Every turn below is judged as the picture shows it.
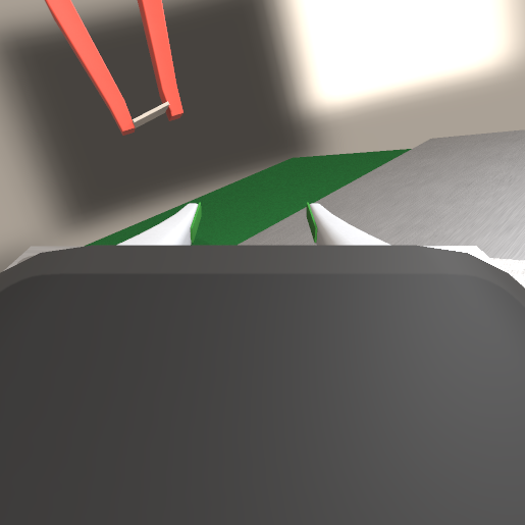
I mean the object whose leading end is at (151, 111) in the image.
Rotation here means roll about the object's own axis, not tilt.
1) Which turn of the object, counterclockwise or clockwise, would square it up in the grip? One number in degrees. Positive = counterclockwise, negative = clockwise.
-10.2
